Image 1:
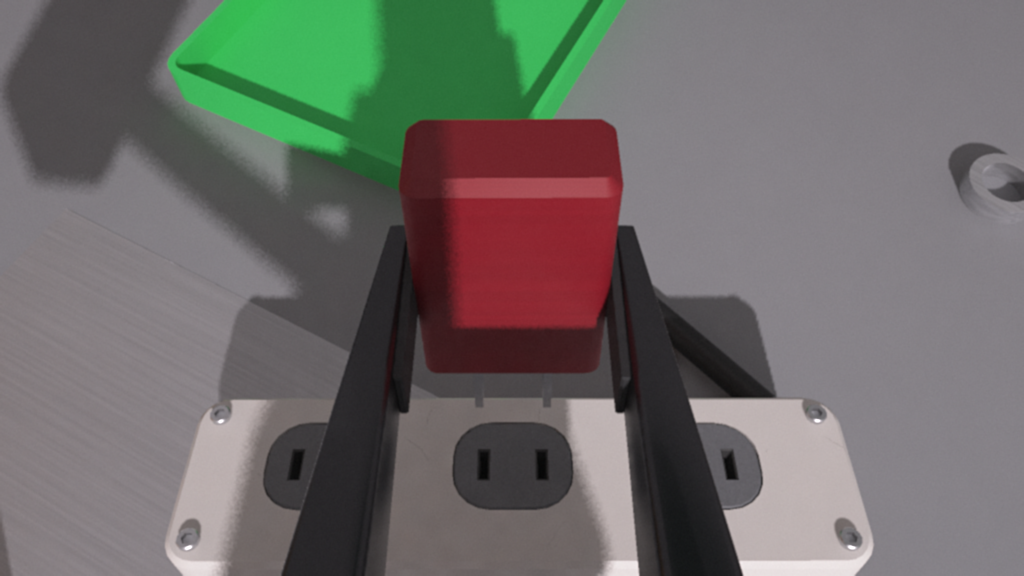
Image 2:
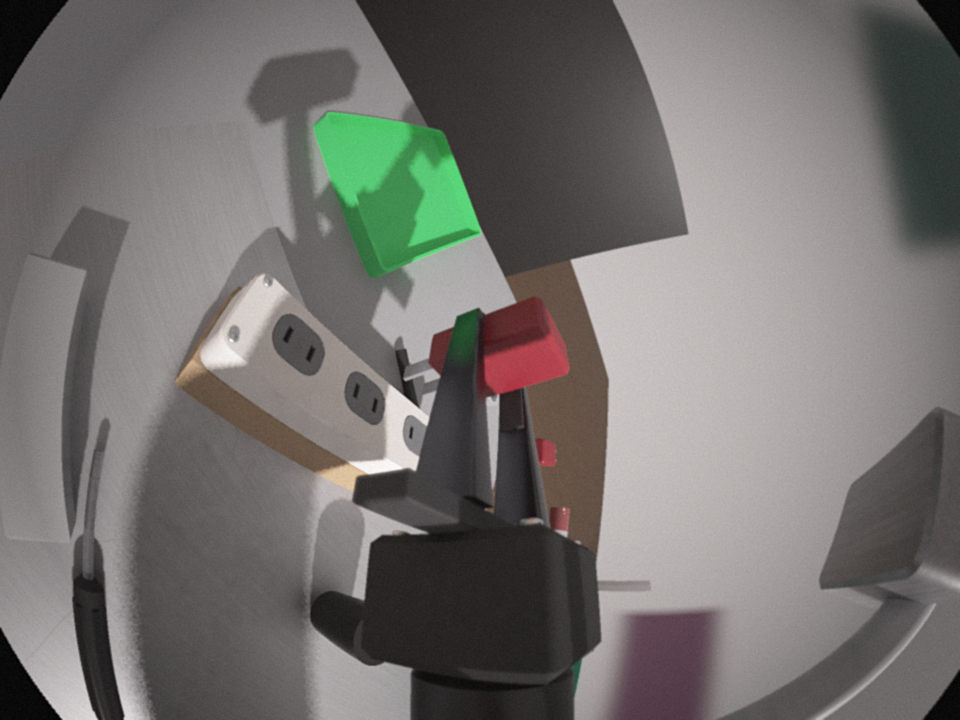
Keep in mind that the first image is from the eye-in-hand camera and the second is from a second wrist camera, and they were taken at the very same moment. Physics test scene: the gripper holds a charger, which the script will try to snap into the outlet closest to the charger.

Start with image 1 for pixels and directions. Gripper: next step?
It's lined up and straight, so slide it straight in.
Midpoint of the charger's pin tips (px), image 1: (513, 394)
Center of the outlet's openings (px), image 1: (512, 464)
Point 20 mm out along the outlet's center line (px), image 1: (512, 417)
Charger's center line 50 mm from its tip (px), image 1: (511, 207)
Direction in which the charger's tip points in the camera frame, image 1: [0.01, 0.64, 0.77]
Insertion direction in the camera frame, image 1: [0.00, 0.64, 0.77]
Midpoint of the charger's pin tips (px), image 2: (414, 382)
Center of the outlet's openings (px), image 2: (365, 398)
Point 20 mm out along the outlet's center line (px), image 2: (398, 387)
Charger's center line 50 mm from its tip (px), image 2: (527, 344)
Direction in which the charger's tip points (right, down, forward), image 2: [-0.89, 0.29, 0.35]
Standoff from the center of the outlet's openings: 0.0284 m
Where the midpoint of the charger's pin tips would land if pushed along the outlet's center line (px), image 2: (366, 398)
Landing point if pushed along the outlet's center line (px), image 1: (513, 464)
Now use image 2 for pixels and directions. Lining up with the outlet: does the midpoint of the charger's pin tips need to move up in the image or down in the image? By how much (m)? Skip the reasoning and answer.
Up, 0.0001 m
